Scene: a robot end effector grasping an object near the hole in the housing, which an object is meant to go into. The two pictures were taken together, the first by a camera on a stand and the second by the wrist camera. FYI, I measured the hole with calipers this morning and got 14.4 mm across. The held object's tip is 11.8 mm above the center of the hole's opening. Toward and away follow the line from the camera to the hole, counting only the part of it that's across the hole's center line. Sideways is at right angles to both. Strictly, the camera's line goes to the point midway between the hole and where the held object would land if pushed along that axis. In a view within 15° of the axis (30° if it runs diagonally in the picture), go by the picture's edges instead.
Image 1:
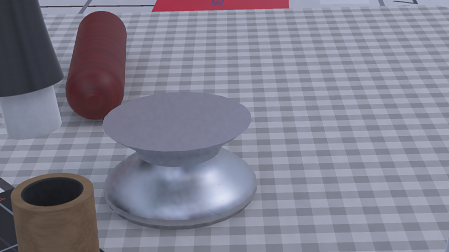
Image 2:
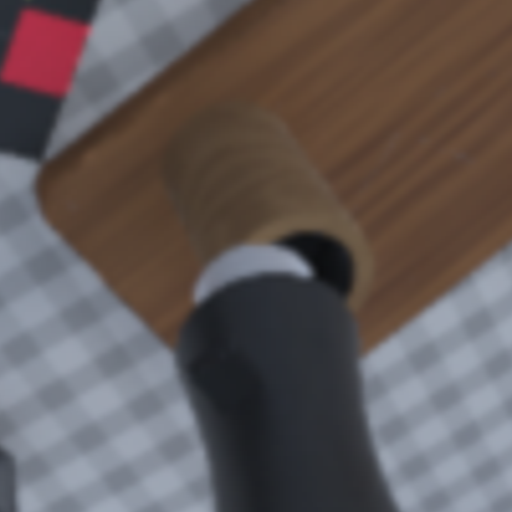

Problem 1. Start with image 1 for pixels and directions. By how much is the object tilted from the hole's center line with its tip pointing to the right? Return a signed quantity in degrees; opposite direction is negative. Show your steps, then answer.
Tip at x=35, y=130
30 mm back along its center line: x=6, y=13
If it were straight, that would be at x=20, y=14
The difference has a component of 13.7 px to the left
At about 4.31 px/mm, that's 13.7 / 4.31 = 3.2 mm
Its back end leans asin(3.2 / 30) = 6° that way, so its tip points to the right
Answer: 6

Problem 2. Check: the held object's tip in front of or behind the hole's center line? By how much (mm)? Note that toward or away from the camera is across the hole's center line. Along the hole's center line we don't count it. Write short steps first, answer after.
Image 1: tip at x=35, y=130, hole at x=52, y=191
Image 2: tip at x=254, y=294, hole at x=299, y=283
Let g be the gap along the axis, d the offset away from image 1's camera, and s the offset to the right in image 1
s ≈ -2.3 mm
In image 1 it looks 15.7 mm out along the axis: 0.89 g + 0.46 d = 15.7
In image 2 it looks -1.5 mm out along the axis: 0.59 g - 0.78 d - 0.2 s = -1.5
Solving: g = 11.7 mm, d = 11.4 mm
Answer: Behind, 11.4 mm

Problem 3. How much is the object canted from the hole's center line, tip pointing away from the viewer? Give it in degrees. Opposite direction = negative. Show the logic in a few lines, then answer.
If it were straight, the object would be seen about 67° from end-on
It's seen about 74° from end-on
Its back end leans 74 - 67 = 7° away from the viewer, so its tip points toward the viewer
Answer: -7
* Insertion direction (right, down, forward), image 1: [0.03, 0.91, 0.40]
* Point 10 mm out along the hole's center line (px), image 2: x=324, y=325
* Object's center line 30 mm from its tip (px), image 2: x=290, y=451
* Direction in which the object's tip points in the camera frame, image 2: [0.00, -0.33, 0.94]
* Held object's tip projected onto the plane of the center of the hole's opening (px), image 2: x=228, y=244
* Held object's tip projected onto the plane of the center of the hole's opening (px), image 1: x=40, y=172

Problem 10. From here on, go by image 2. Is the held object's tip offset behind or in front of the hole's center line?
In front

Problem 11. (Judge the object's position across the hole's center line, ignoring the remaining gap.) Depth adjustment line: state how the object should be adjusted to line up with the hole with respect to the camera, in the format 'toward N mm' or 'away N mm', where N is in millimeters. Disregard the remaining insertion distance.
away 10.4 mm

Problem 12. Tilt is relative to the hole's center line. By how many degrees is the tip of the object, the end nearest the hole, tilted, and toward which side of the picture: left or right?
8° to the right

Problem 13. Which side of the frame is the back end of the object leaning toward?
Left
